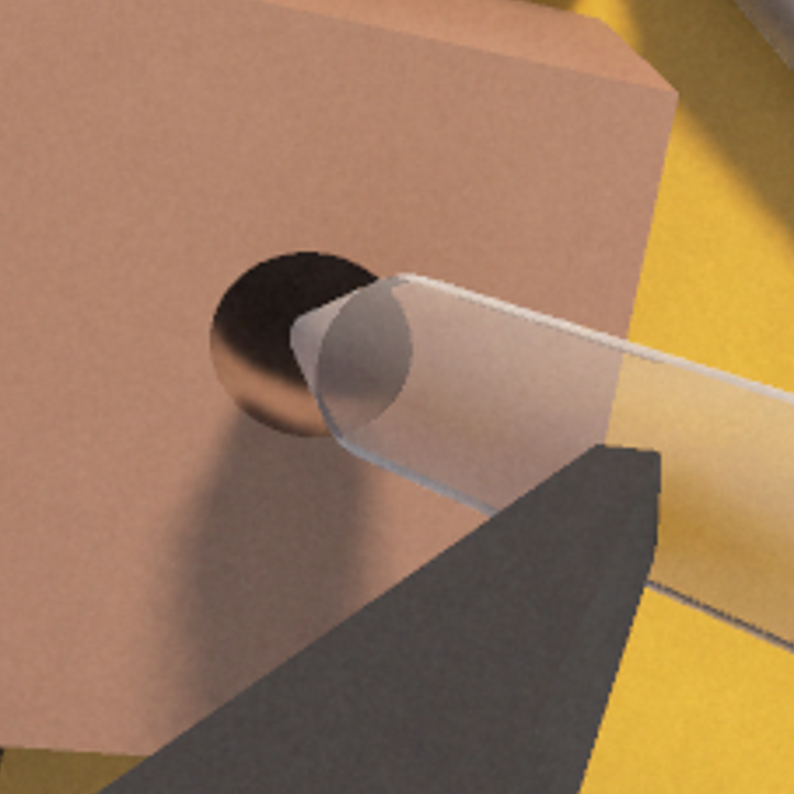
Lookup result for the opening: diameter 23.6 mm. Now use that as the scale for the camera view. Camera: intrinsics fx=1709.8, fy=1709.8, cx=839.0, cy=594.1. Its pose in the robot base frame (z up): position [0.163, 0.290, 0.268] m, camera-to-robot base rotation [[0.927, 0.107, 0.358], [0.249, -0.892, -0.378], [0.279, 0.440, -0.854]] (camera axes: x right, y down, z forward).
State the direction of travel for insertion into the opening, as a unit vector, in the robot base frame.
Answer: [0.00, 0.00, -1.00]
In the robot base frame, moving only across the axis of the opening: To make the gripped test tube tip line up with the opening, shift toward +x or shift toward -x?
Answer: +x
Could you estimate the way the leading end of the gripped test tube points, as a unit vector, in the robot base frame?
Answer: [-0.48, -0.15, -0.86]
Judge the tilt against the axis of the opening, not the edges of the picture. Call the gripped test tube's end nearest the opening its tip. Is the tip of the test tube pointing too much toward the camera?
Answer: No
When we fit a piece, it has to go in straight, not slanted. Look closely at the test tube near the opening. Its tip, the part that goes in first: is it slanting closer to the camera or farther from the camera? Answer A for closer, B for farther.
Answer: B
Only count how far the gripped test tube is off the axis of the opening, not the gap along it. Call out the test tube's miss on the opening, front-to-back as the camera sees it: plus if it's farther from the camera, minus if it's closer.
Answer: -3.8 mm
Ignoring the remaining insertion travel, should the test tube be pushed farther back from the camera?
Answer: Yes.
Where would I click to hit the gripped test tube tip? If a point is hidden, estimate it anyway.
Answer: [310, 335]
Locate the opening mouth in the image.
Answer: [312, 347]
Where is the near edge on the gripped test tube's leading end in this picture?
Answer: [308, 313]
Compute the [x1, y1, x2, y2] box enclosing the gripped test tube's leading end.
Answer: [289, 313, 330, 358]
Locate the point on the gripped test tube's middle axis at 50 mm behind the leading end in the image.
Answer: [578, 438]
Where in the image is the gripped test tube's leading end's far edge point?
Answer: [312, 357]
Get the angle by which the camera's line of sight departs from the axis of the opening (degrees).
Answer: 18°
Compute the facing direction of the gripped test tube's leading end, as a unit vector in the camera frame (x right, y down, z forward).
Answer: [-0.72, -0.30, 0.62]
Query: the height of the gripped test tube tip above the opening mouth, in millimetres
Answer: 7.3 mm
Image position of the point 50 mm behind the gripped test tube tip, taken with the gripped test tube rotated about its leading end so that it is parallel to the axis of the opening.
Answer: [318, 504]
